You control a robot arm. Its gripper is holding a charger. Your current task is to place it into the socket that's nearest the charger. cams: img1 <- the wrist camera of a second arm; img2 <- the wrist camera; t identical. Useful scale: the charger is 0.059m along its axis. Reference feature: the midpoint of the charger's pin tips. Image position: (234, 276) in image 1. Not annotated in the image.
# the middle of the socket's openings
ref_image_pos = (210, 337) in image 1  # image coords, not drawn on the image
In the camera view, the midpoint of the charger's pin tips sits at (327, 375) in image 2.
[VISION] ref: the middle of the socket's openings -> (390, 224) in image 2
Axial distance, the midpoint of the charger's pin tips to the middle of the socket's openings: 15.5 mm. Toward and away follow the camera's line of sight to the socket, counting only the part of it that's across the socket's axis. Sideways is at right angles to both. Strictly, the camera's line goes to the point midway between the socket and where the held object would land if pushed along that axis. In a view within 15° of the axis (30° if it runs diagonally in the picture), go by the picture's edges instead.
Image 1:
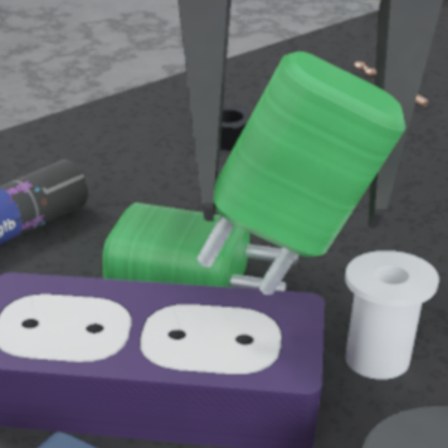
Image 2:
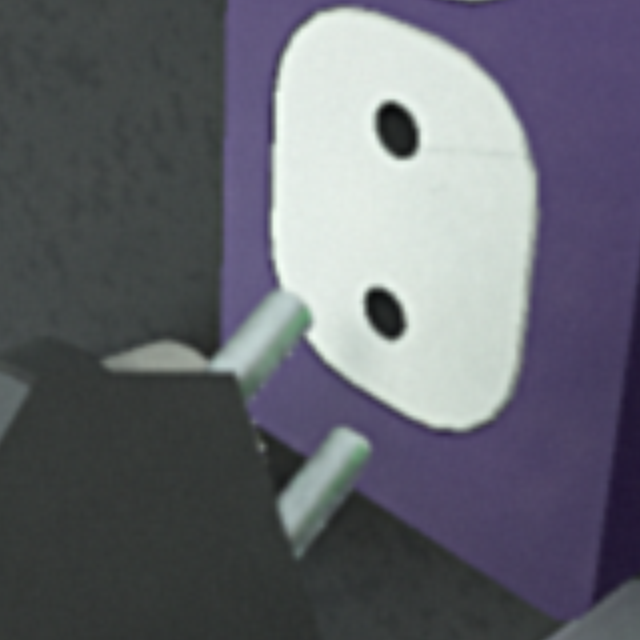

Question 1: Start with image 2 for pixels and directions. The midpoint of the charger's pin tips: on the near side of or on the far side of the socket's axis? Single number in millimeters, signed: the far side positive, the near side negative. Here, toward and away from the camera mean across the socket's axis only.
-1.8

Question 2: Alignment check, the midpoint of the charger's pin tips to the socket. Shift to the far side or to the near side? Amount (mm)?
Far side, 1.8 mm

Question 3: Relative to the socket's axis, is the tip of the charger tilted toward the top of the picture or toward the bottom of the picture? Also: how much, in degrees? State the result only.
Up, 21°

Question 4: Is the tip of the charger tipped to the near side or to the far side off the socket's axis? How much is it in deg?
Near side, 14°

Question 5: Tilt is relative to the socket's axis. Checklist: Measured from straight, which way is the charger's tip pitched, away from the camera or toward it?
The tip is pitched 14° toward the camera.

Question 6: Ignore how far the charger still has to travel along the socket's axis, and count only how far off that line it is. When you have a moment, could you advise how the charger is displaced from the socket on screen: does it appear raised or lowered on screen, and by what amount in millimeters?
Lowered, 9.1 mm
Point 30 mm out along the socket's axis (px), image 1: (214, 244)
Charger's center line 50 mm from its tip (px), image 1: (329, 116)
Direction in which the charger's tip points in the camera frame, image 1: [-0.39, 0.69, 0.61]
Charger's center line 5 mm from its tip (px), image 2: (291, 420)
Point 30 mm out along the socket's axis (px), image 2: (134, 348)
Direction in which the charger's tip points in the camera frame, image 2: [0.61, -0.67, 0.42]
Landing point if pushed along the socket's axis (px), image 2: (450, 309)
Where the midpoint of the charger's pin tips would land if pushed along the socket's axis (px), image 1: (231, 323)

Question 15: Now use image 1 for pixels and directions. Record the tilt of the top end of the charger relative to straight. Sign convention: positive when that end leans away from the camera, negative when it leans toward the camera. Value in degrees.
4°

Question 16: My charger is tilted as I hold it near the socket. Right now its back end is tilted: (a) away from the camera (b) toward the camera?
a
